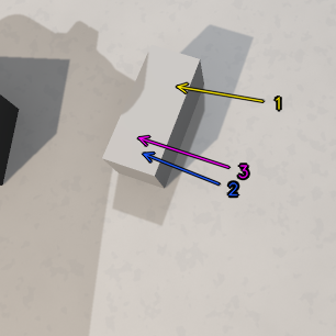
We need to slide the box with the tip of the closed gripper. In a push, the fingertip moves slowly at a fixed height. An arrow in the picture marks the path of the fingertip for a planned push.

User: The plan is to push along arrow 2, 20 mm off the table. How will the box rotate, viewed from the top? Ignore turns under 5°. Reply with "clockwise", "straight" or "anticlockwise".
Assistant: clockwise

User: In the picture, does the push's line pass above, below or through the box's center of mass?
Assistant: Below it

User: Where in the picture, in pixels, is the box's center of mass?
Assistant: (158, 117)

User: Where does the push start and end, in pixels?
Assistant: From (218, 184) to (143, 154)
